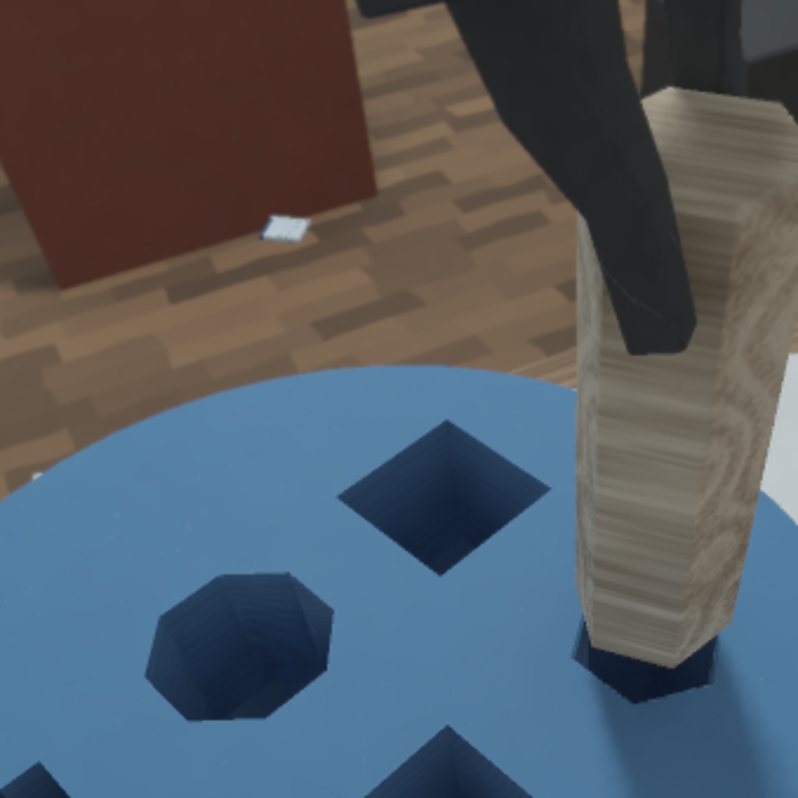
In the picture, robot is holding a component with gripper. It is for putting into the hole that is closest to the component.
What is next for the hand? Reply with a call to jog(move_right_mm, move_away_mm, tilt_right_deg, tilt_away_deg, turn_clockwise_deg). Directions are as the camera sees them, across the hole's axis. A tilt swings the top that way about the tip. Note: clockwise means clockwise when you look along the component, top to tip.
jog(0.0, -0.1, 0, 0, 24)
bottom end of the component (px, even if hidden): (651, 606)
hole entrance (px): (648, 638)
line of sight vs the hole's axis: 36 degrees
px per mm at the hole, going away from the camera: 3.3
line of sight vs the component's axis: 38 degrees
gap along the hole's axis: 12.9 mm
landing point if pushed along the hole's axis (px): (648, 637)
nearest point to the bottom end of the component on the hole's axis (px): (651, 606)
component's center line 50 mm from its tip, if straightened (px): (667, 451)
